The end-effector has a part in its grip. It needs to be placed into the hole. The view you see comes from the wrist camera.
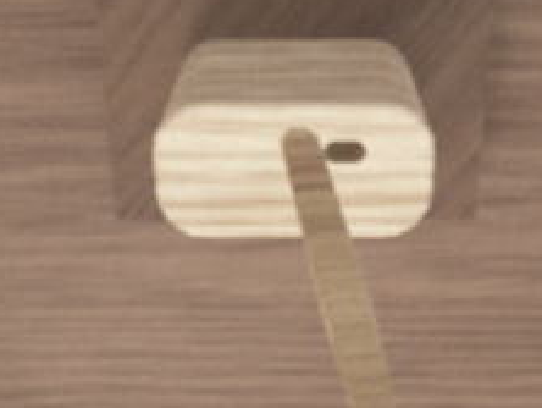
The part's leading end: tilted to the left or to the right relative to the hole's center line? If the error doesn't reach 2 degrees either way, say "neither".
Left
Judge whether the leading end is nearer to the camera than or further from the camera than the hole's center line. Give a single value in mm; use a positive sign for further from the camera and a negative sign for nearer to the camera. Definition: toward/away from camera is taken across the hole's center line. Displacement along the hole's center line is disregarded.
-9.3
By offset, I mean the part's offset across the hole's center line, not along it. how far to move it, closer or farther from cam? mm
farther, 9.3 mm
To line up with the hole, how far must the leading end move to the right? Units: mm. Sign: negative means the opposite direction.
+10.0
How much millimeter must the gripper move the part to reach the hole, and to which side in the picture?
10.0 mm to the right
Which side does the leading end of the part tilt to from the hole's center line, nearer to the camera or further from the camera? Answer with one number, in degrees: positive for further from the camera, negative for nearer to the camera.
-7
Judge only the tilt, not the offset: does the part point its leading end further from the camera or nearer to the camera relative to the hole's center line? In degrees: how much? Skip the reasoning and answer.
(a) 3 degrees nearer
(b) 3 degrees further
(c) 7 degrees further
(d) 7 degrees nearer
d
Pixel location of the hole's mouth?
[345, 152]
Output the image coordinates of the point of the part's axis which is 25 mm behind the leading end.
[313, 191]
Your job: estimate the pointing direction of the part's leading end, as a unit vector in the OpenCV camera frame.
[-0.13, -0.53, 0.84]
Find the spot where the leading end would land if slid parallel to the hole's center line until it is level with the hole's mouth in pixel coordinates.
[297, 114]
